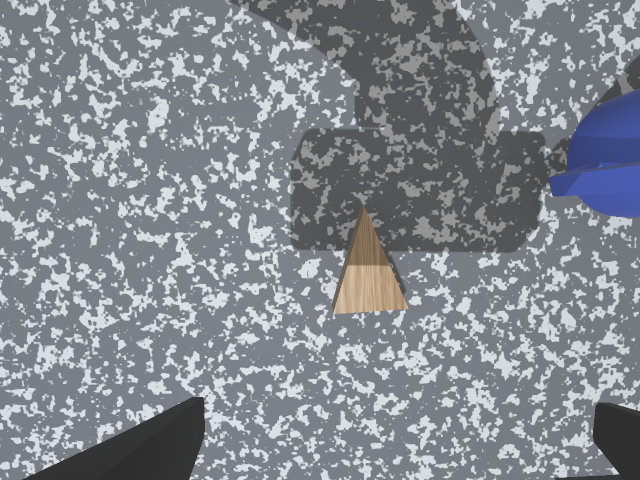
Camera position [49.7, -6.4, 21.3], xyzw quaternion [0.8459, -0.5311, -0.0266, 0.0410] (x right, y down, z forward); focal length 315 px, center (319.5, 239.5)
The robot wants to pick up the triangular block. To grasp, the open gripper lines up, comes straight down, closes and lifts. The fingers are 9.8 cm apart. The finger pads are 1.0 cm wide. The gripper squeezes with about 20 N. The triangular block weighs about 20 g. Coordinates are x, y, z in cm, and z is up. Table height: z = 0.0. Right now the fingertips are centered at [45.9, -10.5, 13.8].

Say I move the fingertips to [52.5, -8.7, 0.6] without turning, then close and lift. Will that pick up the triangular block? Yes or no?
No

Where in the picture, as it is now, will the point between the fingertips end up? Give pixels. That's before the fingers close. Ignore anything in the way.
[371, 185]

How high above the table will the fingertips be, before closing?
0.6 cm
